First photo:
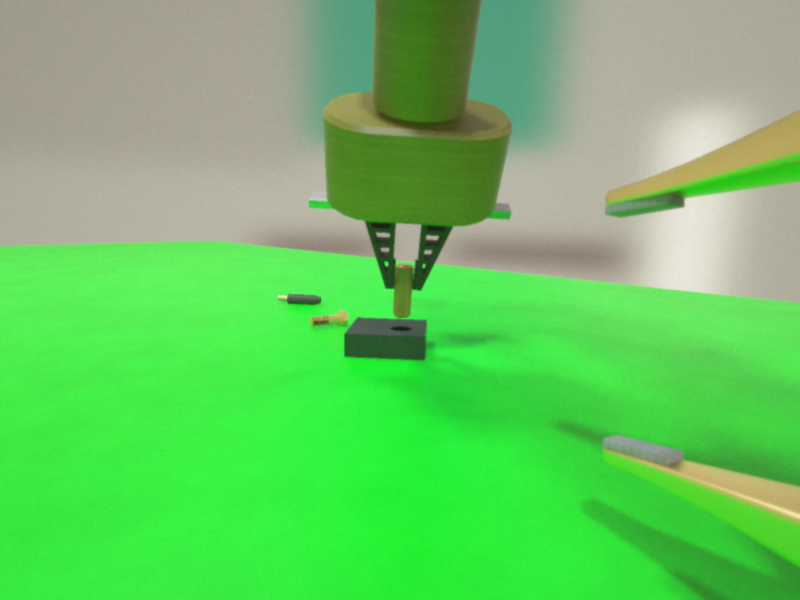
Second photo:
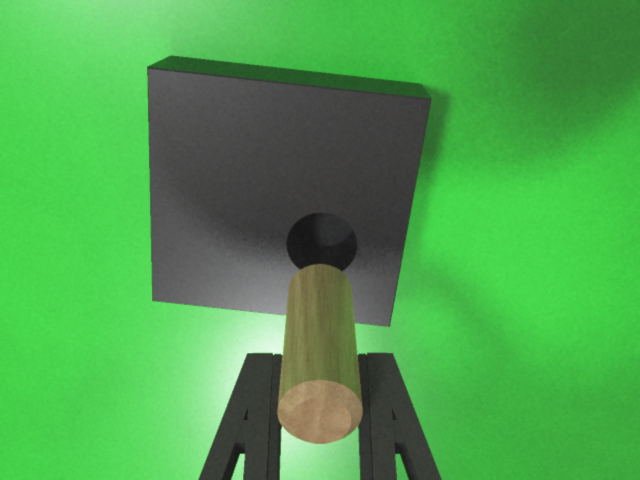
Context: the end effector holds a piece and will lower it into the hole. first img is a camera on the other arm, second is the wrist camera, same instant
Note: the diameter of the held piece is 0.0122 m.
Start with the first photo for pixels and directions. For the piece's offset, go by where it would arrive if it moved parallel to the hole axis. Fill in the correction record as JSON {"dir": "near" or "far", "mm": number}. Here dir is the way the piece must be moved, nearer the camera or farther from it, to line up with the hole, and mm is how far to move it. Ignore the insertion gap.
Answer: {"dir": "far", "mm": 4}
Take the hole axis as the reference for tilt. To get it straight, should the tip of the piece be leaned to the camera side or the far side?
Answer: Lean it 3° to the camera side.
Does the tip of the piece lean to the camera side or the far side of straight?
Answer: It leans to the far side, by 3°.
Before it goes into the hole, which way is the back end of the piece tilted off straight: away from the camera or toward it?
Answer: The back end is tilted 3° toward the camera.
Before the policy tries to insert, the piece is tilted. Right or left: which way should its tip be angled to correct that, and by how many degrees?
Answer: Right, 2 degrees
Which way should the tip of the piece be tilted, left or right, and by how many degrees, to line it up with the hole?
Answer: Right, 2 degrees
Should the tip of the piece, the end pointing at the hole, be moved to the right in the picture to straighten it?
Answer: Yes
